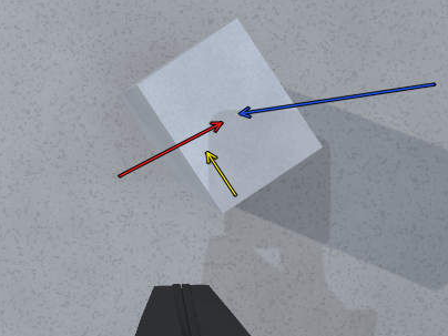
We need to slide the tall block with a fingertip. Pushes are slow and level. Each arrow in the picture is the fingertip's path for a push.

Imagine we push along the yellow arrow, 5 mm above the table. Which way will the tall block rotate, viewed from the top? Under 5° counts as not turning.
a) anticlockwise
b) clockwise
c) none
c

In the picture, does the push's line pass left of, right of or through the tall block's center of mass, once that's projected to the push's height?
Through it
